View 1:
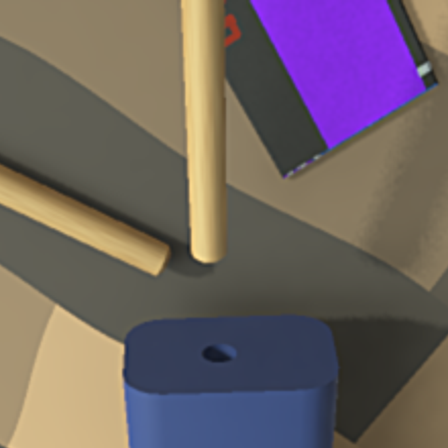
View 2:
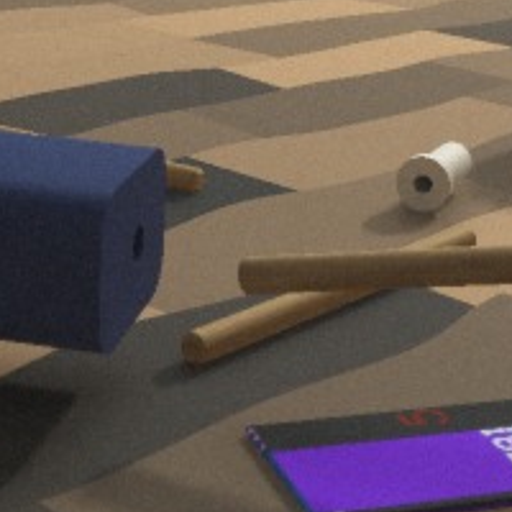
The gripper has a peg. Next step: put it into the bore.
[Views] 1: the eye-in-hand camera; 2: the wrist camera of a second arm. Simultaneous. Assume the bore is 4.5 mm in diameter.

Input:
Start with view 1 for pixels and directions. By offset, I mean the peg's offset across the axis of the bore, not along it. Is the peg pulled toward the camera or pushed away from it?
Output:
pushed
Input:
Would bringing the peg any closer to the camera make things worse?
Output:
No
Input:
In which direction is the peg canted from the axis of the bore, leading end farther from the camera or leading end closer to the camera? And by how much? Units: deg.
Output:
Farther, 9.9°
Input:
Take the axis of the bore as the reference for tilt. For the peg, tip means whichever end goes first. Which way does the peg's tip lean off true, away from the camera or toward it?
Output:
Away
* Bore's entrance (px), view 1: [219, 353]
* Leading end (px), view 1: [209, 255]
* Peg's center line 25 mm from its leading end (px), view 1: [204, 49]
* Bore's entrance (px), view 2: [138, 244]
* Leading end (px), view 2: [241, 276]
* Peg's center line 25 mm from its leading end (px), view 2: [463, 266]
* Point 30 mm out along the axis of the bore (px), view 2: [401, 276]
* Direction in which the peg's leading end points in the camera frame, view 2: [-0.97, 0.03, 0.24]
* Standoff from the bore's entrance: 12 mm
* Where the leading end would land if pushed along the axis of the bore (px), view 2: [139, 263]
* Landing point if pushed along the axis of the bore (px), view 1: [211, 343]
